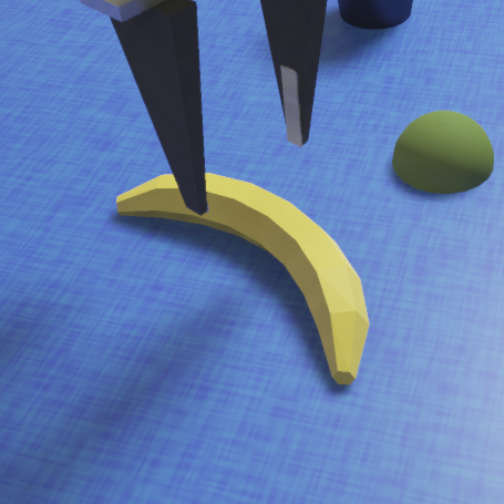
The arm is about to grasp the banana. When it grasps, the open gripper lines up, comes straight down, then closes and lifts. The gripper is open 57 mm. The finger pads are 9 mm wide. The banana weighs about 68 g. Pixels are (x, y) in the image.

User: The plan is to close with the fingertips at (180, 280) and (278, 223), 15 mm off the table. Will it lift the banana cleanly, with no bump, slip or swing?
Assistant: No.
